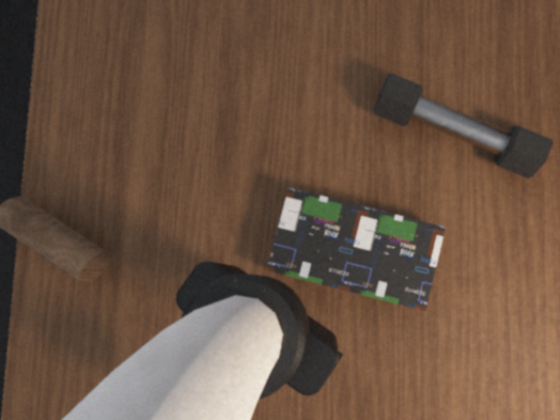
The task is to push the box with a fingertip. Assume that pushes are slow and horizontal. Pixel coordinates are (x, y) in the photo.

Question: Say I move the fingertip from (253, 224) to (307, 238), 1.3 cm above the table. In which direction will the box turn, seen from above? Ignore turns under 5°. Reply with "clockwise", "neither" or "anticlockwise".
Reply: neither
